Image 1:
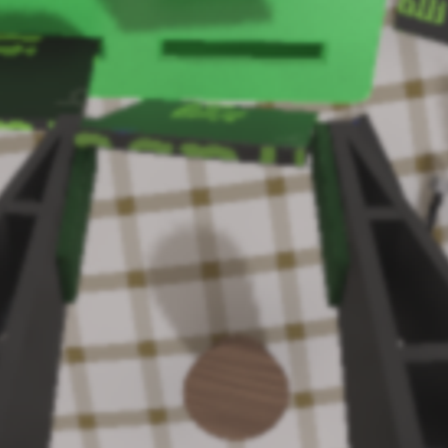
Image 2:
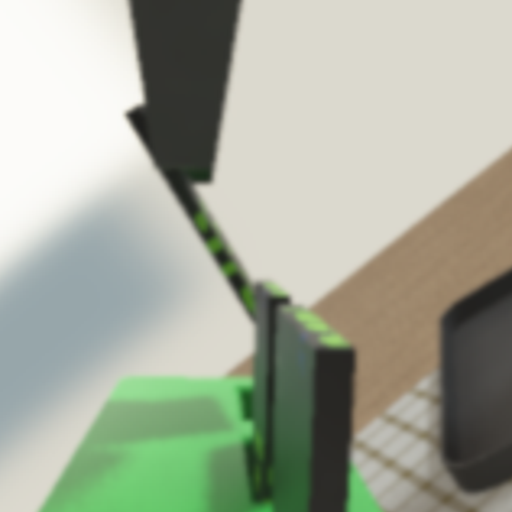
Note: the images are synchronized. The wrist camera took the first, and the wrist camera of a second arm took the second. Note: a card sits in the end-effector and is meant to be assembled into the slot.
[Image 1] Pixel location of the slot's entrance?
(242,52)

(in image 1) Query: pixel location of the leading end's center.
(231,112)

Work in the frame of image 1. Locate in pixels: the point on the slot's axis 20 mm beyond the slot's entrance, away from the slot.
(246,136)

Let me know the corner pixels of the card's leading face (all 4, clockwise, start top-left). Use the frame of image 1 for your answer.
(147,97), (318,111), (317,126), (146,112)

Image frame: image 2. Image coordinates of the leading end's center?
(251,299)

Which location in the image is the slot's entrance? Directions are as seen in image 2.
(252,401)

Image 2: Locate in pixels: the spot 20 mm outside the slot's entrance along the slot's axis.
(254,266)

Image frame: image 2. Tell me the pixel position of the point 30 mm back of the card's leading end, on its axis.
(140,119)

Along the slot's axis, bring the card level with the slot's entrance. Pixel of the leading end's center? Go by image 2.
(249,403)

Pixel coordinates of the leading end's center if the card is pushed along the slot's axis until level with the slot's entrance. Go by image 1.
(230,49)

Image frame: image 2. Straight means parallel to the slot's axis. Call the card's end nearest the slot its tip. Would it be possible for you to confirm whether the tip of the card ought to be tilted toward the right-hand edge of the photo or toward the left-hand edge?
It ought to be tilted toward the left-hand edge.

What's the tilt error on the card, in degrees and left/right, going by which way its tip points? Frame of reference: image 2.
31° right

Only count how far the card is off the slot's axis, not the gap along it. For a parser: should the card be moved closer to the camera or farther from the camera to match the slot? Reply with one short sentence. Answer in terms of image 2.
It should be moved farther from the camera.

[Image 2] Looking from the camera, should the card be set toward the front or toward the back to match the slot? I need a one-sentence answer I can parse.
It should be set toward the back.

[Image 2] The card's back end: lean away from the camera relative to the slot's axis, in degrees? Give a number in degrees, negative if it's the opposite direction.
-13

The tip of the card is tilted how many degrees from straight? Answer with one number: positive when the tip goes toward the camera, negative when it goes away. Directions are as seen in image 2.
-13°

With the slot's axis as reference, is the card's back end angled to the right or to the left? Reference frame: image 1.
left

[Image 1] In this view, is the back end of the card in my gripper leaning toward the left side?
Yes
